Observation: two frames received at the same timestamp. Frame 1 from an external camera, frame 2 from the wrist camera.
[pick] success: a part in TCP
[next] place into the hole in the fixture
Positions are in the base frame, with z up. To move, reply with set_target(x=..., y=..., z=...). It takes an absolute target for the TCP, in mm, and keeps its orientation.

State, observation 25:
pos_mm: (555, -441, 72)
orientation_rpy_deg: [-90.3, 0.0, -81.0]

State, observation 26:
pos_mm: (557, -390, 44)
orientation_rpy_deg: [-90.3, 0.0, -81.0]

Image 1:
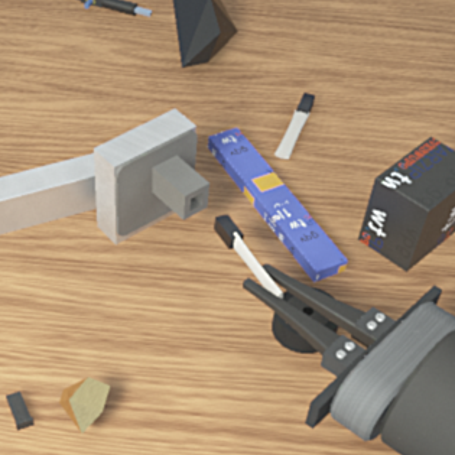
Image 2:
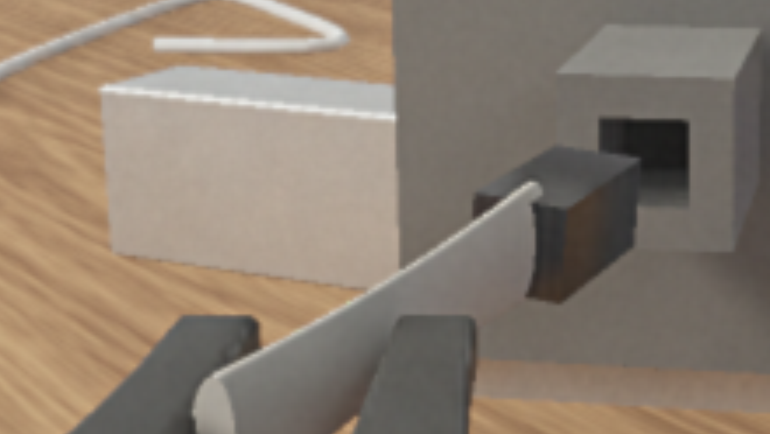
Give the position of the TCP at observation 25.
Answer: (555, -441, 72)
